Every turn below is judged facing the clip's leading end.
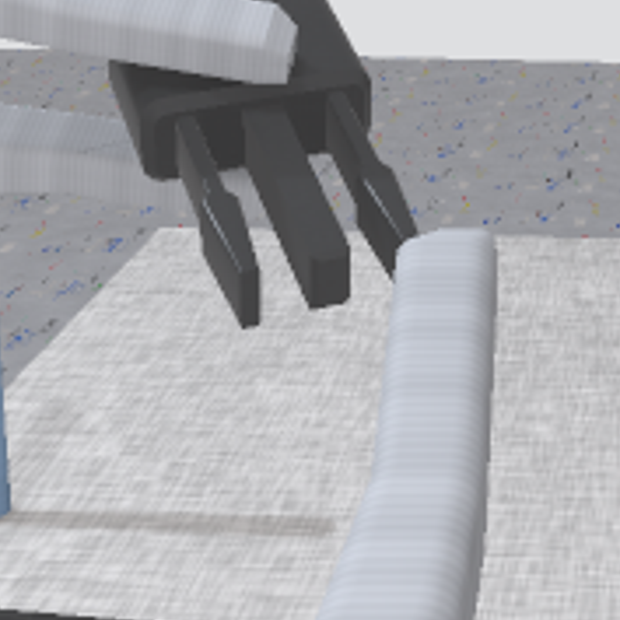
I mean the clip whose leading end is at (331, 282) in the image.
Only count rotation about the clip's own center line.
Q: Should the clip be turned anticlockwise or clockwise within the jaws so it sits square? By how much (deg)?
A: Clockwise, 5°
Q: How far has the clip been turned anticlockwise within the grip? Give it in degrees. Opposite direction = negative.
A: +5
